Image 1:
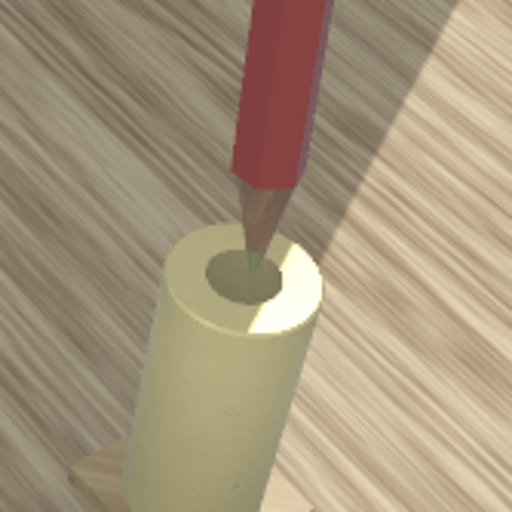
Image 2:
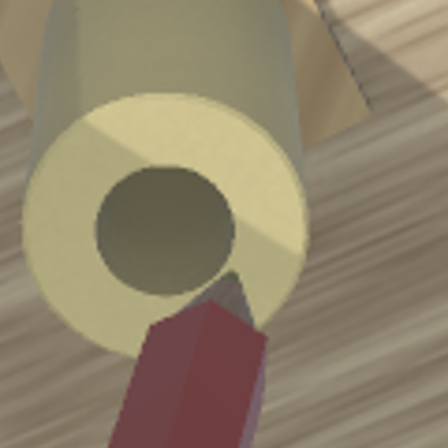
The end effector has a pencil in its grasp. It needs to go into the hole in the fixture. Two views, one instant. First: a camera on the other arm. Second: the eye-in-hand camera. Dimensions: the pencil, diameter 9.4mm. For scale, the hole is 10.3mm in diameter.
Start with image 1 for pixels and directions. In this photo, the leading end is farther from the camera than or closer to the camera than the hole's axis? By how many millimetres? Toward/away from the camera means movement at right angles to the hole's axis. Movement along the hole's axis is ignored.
closer, 4.9 mm
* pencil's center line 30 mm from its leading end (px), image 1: (284, 62)
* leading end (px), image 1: (252, 270)

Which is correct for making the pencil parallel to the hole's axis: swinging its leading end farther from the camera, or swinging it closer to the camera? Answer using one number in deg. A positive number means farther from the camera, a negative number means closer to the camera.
6.0
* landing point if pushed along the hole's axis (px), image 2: (230, 247)
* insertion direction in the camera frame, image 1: [-0.07, 0.67, 0.74]

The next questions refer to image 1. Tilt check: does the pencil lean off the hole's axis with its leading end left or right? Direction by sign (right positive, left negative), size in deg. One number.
4.5
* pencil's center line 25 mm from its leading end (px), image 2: (188, 422)
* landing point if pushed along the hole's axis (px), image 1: (244, 303)
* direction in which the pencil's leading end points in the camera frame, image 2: [0.17, -0.37, 0.91]
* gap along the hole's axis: 5.9 mm
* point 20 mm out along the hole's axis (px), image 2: (163, 332)
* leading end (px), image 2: (231, 276)
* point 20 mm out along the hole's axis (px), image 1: (273, 159)
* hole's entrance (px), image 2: (164, 231)
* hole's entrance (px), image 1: (244, 276)
